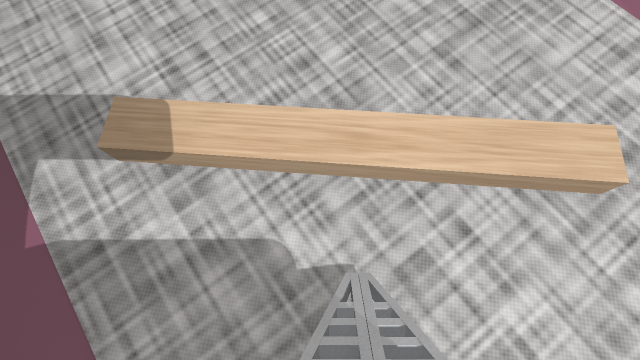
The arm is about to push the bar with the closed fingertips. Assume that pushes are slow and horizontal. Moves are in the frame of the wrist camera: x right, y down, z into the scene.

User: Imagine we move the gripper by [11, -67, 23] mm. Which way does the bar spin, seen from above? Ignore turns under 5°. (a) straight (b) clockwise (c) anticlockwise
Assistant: c

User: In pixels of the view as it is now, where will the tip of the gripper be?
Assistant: [377, 108]

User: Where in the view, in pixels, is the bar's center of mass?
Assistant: [351, 144]
